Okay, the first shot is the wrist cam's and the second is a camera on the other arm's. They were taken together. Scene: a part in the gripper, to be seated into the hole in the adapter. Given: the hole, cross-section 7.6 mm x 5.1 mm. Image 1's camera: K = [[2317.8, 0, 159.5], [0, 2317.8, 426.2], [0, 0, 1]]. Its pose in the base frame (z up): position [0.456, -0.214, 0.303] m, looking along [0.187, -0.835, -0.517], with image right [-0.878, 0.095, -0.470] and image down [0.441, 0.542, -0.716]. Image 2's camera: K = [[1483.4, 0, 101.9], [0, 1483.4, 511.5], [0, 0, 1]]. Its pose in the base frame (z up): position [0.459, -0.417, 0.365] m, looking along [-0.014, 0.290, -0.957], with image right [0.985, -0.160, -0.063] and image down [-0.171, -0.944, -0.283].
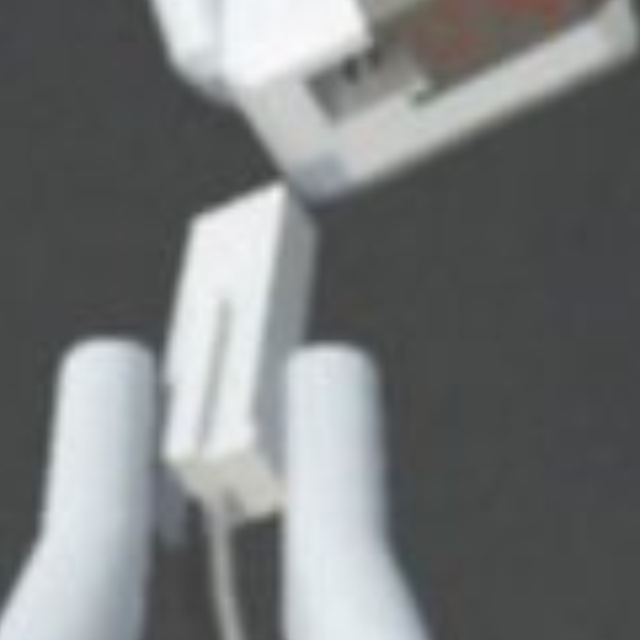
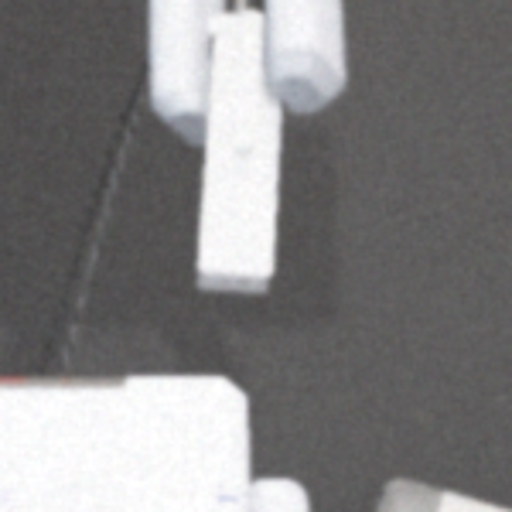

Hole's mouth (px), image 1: (364, 83)
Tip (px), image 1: (256, 224)
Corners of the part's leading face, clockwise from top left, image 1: (196, 218), (284, 180), (316, 230), (228, 267)
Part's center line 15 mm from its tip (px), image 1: (234, 355)
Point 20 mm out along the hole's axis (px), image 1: (374, 238)
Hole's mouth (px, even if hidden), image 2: (148, 393)
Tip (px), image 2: (233, 282)
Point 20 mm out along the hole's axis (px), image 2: (146, 212)
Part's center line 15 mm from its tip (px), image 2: (241, 149)
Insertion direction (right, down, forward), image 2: [0.00, 0.95, -0.30]
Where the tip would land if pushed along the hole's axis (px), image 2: (236, 392)
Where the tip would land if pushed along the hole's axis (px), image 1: (257, 133)

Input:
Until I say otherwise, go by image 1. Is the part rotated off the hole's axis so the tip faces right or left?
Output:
Right

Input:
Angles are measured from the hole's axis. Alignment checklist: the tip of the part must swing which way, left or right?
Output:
left

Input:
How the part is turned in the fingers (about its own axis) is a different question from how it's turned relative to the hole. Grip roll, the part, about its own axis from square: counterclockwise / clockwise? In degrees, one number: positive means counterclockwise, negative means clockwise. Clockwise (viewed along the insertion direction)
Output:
31

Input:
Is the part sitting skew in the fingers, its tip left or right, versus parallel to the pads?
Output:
Right

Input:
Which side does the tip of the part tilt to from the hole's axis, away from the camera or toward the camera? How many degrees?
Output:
0 deg

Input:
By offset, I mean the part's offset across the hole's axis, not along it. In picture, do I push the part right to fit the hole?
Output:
Yes

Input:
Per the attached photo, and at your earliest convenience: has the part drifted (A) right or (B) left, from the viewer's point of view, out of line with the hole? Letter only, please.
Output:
B

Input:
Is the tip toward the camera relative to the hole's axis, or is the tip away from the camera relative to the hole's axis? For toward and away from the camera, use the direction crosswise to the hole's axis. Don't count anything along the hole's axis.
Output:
Away

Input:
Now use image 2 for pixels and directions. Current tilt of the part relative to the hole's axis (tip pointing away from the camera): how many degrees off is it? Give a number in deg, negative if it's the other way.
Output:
2

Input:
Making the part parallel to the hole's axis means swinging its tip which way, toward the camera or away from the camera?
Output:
Toward
